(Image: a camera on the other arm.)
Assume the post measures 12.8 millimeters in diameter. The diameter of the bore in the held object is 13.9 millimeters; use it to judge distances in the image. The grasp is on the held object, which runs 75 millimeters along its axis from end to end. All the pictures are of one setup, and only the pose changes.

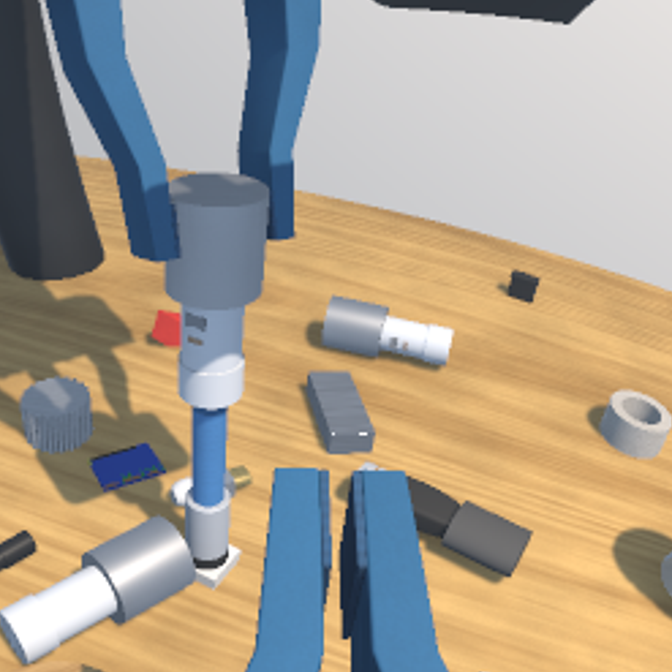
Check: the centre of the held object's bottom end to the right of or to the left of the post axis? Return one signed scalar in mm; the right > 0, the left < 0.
0
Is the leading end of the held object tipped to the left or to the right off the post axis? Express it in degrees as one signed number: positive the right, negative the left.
0
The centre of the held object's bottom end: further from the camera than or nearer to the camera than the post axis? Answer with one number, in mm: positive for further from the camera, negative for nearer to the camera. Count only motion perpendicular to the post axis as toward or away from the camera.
0
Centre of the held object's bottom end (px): [210, 390]
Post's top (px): [210, 405]

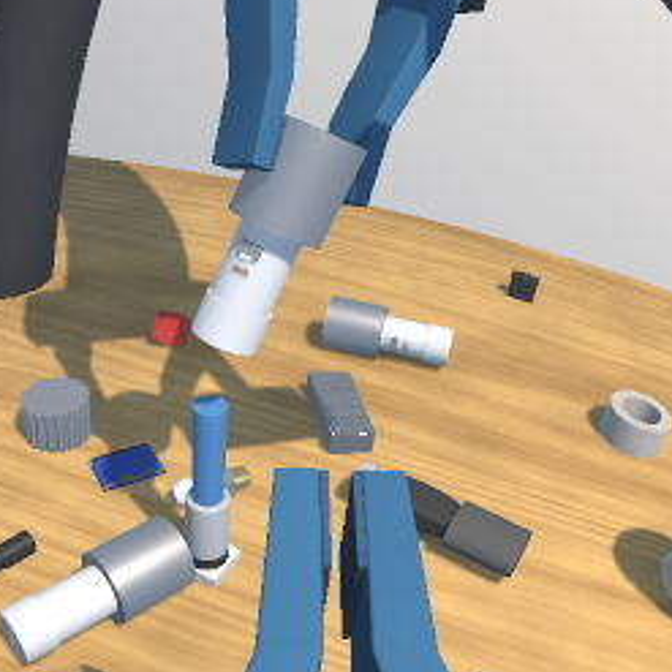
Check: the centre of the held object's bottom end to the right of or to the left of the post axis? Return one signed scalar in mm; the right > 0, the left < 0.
4
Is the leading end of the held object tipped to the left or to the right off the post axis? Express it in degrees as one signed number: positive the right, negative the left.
-21
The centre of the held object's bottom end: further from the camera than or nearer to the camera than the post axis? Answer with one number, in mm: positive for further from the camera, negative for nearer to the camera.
-6
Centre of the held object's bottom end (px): [223, 339]
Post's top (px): [210, 405]
